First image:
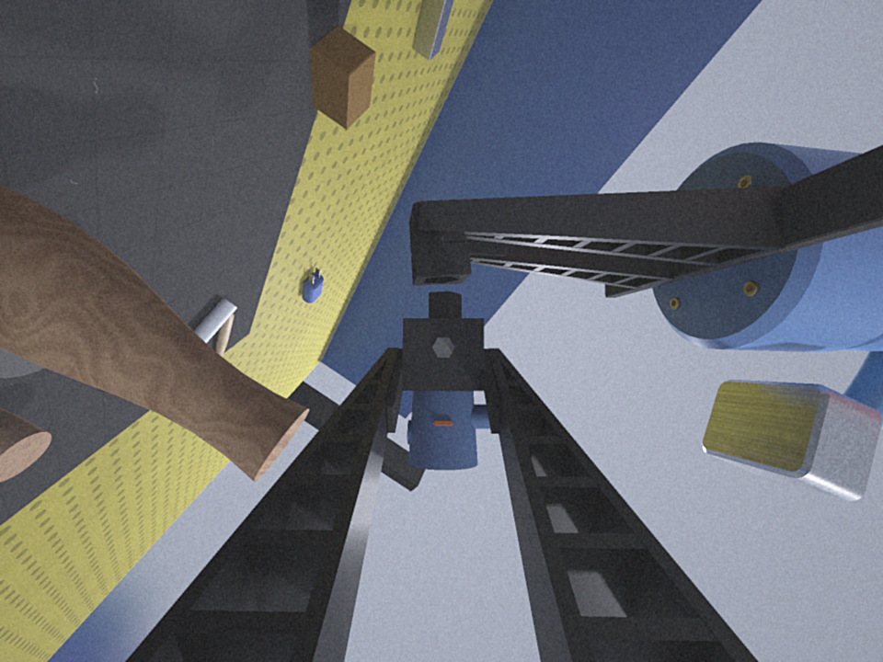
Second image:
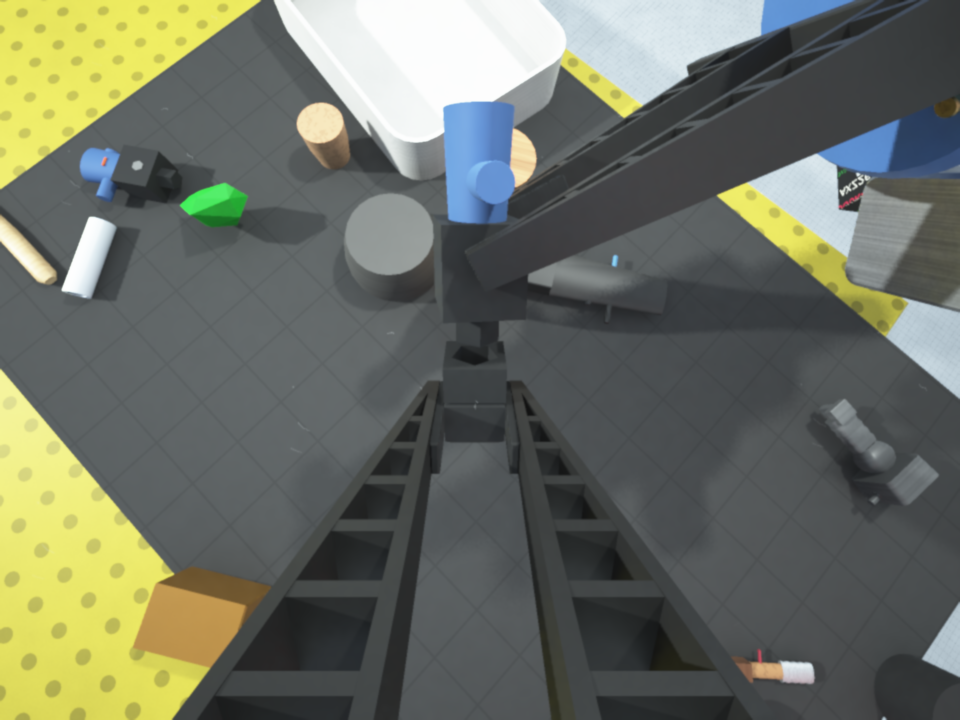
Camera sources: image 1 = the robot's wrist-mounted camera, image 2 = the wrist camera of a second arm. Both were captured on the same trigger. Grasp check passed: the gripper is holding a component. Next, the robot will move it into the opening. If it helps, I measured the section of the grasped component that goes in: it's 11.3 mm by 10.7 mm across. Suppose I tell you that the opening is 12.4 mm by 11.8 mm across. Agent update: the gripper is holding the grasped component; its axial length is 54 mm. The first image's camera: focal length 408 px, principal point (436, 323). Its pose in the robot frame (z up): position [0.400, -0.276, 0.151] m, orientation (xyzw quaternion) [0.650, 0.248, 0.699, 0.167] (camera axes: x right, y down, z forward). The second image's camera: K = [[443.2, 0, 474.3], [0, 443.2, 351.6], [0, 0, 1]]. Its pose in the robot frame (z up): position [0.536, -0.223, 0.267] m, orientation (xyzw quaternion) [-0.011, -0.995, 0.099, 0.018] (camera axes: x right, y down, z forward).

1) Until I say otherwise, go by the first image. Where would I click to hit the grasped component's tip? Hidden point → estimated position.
(443, 293)
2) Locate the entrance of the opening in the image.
(440, 280)
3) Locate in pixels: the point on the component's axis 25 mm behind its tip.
(443, 370)
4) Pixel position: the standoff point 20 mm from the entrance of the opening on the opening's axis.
(444, 340)
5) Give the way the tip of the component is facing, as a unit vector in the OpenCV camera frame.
[0.01, -1.00, 0.10]
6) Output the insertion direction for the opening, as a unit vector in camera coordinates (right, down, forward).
[-0.06, -0.99, 0.08]
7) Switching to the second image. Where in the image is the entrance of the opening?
(474, 354)
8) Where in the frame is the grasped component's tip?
(476, 339)
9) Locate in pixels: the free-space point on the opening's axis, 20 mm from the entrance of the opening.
(474, 283)
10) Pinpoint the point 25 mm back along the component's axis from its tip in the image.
(477, 243)
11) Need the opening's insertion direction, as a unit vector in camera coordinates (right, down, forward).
[0.00, 0.90, 0.44]
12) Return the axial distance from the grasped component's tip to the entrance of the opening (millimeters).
4.6
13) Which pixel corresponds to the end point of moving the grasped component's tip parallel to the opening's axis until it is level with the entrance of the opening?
(476, 355)
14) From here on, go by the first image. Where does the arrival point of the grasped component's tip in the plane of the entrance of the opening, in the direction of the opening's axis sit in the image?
(442, 279)
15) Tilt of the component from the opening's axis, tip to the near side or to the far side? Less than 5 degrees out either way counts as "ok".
ok
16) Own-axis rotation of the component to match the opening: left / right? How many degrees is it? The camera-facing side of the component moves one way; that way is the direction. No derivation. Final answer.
9 degrees right
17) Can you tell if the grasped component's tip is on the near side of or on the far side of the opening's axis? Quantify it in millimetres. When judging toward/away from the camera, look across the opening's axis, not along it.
0.3 mm to the near side
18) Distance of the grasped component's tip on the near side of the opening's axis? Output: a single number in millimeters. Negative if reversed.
0.3
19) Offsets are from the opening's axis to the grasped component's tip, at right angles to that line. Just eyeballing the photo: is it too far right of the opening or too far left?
It's too far right.
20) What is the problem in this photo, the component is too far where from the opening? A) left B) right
B
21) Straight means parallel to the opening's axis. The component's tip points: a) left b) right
b
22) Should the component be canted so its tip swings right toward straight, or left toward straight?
Left
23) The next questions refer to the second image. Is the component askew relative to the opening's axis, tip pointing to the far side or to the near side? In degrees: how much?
4 degrees to the near side
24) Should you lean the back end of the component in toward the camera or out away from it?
toward
